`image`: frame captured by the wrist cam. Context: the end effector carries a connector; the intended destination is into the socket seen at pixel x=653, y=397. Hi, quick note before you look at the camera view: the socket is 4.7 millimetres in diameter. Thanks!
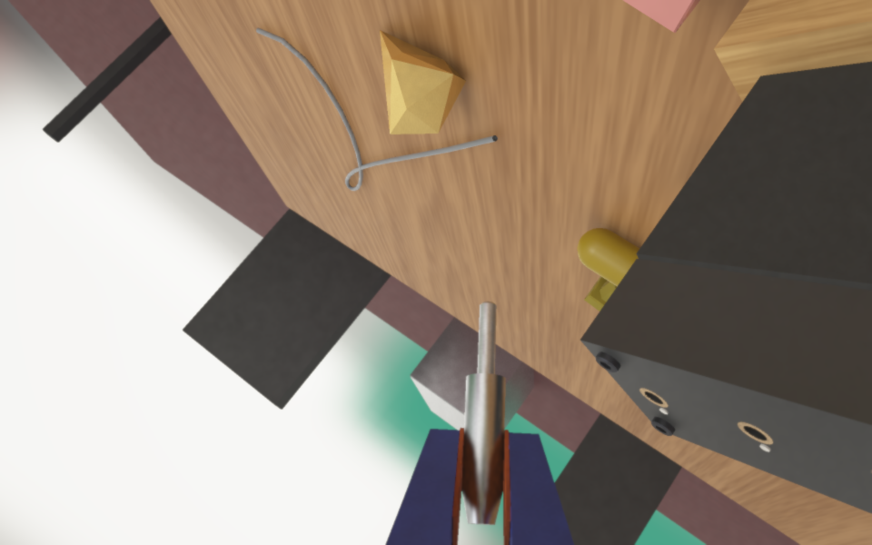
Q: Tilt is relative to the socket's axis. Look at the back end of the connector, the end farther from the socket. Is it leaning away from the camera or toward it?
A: Toward it
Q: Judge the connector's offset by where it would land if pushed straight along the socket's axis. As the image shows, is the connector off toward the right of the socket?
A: No
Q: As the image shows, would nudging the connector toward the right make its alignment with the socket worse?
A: No
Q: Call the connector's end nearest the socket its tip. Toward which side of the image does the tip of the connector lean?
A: Left
